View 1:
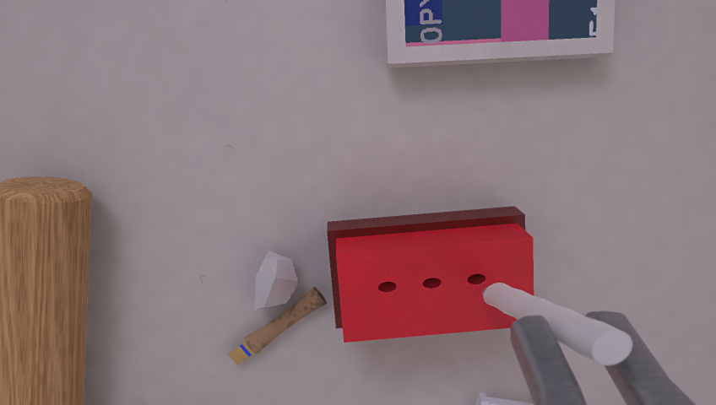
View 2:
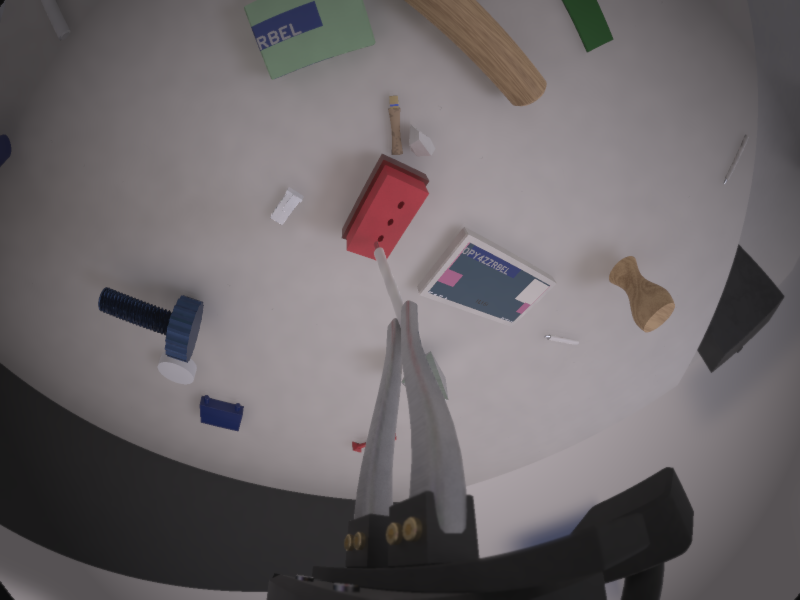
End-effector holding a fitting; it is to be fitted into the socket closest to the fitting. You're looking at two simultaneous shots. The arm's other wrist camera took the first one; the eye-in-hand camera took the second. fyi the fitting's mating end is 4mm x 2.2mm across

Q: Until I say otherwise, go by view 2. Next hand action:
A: Tilt the fitting's tail end 9.4° to the left and 9.8° toward the viewer, pivoting on its tip. Roll it 17.4° clockwise, as seen from its tail end. Shift the fitting 3.0 mm to the right and 0.9 mm toward the viewer. Then guide it straight in.
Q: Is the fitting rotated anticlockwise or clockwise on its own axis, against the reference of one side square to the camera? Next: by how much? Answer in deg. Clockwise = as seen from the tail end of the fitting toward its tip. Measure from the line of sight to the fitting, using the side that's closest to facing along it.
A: Hard to tell from this view: somewhere between 37.0° clockwise and 1.0° anticlockwise. I'd look again from closer, or from another side.
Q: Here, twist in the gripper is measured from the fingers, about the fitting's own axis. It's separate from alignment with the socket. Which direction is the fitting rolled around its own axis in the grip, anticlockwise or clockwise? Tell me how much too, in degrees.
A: Anticlockwise, 18.6°
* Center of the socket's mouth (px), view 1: (476, 279)
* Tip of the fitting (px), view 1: (489, 290)
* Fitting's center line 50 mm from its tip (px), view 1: (573, 329)
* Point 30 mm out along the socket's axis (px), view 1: (509, 330)
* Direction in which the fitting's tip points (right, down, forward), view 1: [-0.08, 0.01, 1.00]
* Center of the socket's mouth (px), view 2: (380, 238)
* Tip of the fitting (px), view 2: (375, 243)
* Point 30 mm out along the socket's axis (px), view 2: (385, 274)
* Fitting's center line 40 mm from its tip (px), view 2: (397, 303)
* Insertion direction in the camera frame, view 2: [-0.14, -0.69, 0.71]
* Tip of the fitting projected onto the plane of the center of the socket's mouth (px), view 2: (375, 240)
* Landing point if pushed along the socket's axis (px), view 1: (486, 286)
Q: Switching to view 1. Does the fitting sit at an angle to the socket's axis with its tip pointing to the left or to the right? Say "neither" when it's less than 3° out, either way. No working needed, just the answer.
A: neither
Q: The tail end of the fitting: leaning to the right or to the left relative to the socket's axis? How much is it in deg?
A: Right, 2.1°
